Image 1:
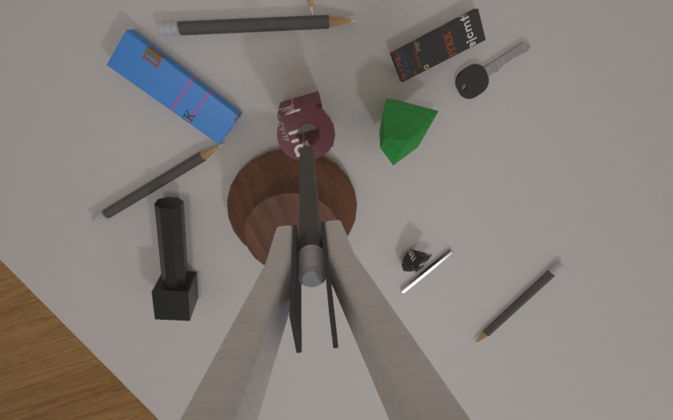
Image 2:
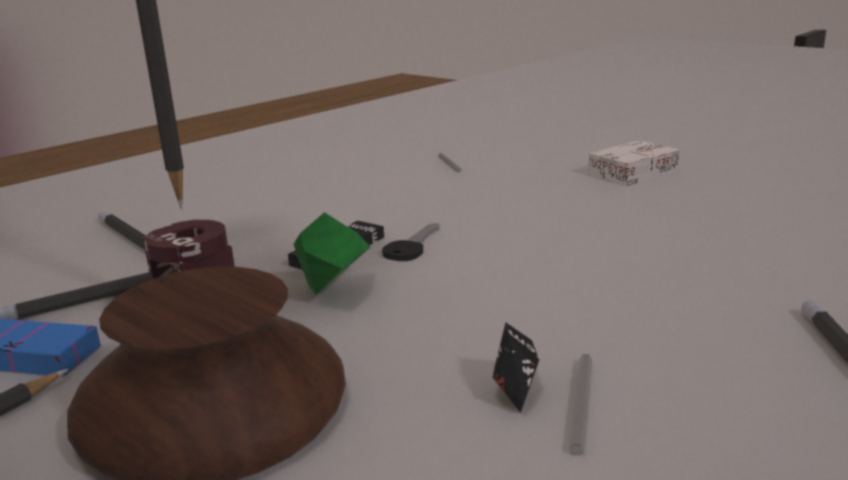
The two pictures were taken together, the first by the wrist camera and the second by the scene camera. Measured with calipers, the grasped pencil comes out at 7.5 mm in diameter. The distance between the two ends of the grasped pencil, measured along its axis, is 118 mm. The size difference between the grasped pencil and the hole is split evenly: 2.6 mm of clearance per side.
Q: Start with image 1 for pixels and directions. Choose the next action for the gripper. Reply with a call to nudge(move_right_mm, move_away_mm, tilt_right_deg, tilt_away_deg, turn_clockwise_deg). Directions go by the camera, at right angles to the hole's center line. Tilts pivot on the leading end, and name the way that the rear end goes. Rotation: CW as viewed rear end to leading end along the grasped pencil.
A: nudge(1.1, -0.4, 0, 0, 0)
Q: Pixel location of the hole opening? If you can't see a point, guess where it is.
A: (308, 134)
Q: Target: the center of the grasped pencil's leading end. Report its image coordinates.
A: (306, 141)
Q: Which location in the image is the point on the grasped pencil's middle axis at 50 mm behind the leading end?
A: (308, 177)
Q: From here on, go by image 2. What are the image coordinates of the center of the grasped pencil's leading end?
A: (181, 209)
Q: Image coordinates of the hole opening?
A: (188, 232)
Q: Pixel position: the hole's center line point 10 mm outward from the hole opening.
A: (184, 210)
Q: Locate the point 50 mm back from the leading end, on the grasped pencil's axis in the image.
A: (161, 91)
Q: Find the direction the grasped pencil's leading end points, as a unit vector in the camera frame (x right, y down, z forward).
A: [0.04, 0.93, 0.38]
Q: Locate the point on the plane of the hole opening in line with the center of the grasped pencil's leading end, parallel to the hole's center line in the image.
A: (185, 232)
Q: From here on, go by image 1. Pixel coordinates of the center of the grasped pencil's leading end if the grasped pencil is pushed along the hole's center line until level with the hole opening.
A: (306, 135)
